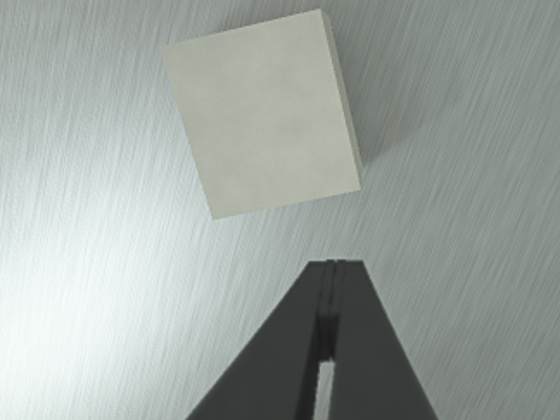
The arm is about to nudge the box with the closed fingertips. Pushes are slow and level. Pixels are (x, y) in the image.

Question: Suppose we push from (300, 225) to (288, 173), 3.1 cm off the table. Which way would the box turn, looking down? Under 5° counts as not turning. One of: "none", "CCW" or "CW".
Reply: none

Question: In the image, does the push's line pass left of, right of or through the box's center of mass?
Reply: Through it

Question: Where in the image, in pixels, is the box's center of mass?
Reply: (273, 114)

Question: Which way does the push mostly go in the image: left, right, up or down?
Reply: up
